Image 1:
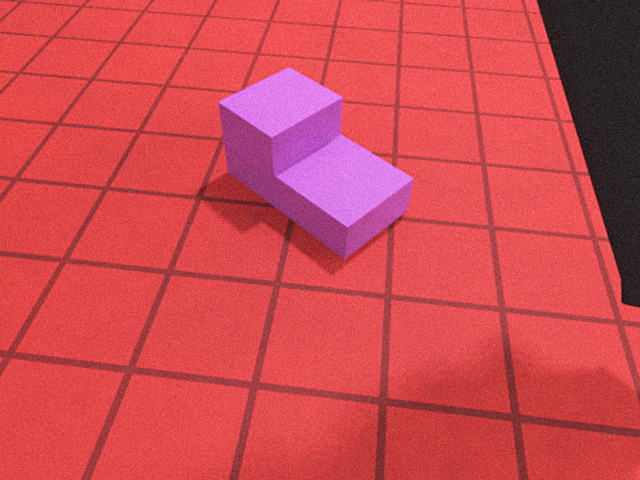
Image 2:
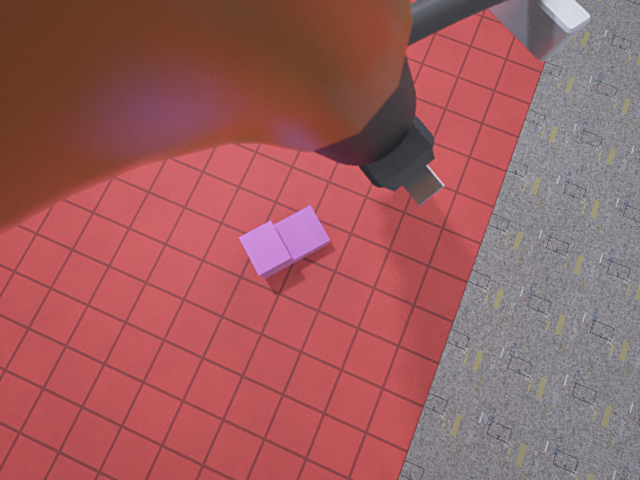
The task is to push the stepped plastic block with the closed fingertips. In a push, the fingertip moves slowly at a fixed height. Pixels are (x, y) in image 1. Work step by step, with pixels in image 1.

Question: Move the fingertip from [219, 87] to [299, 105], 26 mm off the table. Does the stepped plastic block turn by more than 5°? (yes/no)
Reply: Center of mass: [304, 157]
Looking along the push, its line passes 18 mm left of the center of mass.
Pushing on the left turns it clockwise.
Answer: yes
